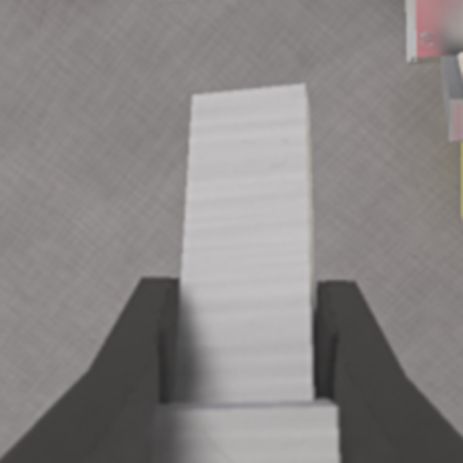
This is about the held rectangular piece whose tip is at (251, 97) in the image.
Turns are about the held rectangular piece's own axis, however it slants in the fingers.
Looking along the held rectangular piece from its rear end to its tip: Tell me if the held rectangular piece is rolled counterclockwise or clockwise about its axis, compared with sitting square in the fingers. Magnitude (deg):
counterclockwise, 11°
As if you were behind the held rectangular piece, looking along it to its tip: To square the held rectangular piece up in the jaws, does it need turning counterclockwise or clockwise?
clockwise
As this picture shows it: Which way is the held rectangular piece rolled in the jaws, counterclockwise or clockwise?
counterclockwise
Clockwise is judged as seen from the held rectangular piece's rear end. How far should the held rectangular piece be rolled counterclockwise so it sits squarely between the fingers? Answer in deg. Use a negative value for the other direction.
-11
